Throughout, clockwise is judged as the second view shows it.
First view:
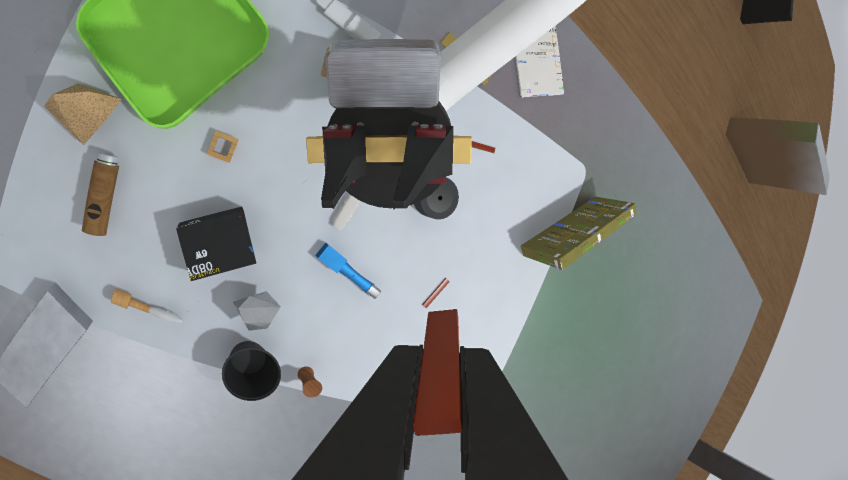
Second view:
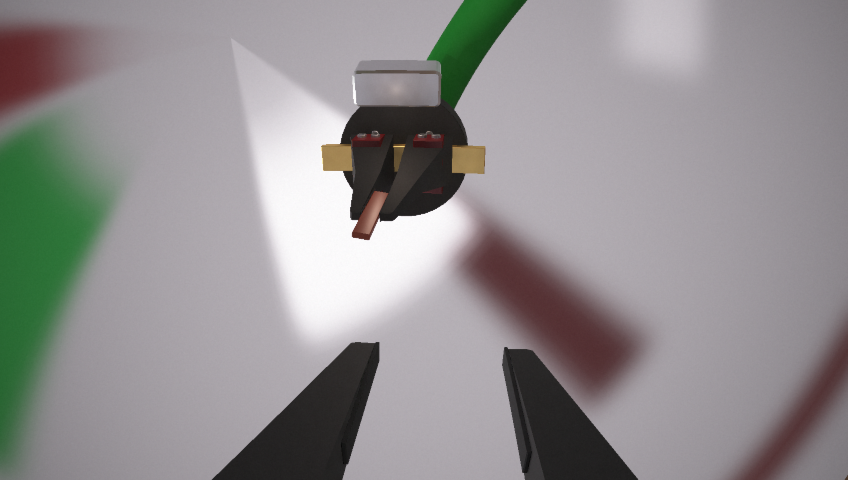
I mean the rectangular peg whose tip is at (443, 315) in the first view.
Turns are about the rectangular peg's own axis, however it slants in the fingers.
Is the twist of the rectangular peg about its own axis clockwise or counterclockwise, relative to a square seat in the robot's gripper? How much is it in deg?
clockwise, 9°
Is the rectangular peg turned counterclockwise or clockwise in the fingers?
clockwise
